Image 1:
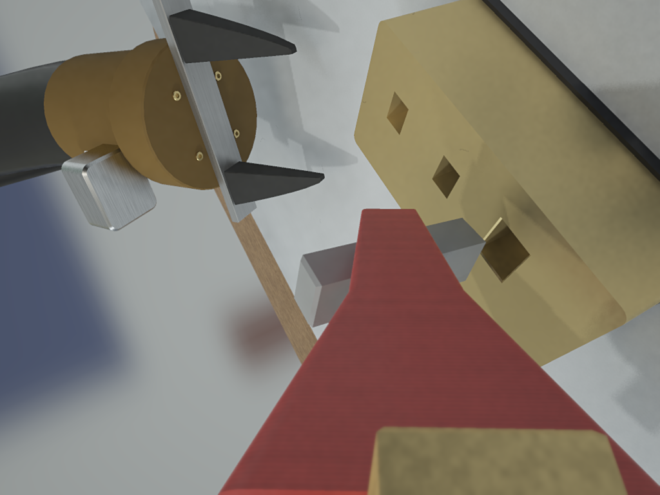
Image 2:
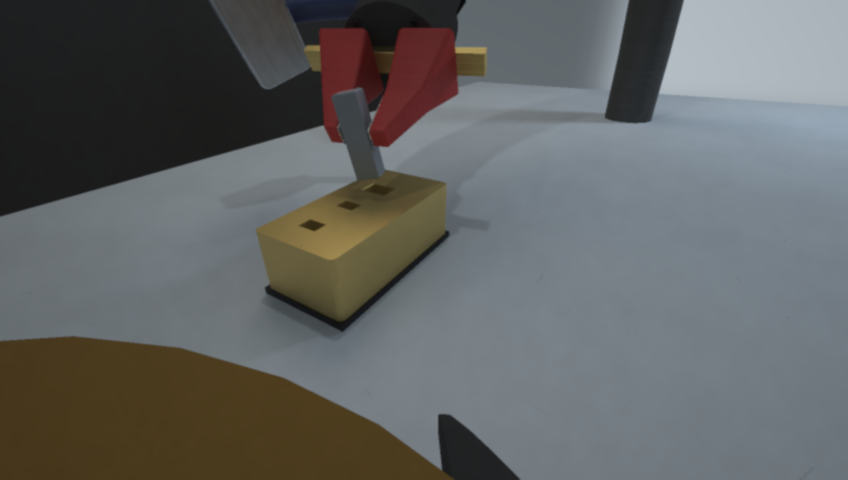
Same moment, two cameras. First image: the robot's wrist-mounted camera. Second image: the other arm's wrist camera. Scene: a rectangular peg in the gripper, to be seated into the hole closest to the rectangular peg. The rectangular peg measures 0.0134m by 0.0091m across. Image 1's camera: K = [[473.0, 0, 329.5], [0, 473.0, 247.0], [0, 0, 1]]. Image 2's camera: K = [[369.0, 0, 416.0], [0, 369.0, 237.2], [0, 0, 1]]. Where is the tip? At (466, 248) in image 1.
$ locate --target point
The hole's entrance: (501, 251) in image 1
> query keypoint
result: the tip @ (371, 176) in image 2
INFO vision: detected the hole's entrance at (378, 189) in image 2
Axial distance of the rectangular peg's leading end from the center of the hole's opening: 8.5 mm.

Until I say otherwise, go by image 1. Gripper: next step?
Swing the rectangular peg's rear end 8 degrees toward the bottom of the picture and 9 degrees away from the viewer, pivoting on its tip. Turn it 15 degrees clockwise, as seen from its rear end. Shift the rectangular peg 4 mm toward the bottom of the picture. Then push it straight in.
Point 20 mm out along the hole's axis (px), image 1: (437, 282)
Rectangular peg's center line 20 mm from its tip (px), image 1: (400, 266)
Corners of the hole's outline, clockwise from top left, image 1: (501, 219), (528, 254), (501, 281), (477, 248)
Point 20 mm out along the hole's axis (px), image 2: (376, 154)
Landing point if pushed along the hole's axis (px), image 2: (372, 191)
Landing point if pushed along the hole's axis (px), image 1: (492, 236)

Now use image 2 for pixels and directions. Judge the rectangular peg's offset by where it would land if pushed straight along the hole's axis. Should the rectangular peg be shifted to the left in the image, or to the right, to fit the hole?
It should be shifted to the right.
